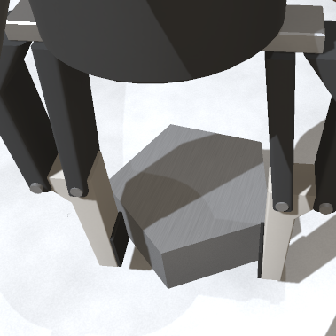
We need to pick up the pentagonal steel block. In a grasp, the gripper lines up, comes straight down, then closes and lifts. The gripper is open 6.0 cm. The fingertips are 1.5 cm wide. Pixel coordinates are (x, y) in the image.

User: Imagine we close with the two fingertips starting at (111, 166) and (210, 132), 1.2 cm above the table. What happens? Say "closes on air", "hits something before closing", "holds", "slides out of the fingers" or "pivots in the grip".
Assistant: slides out of the fingers
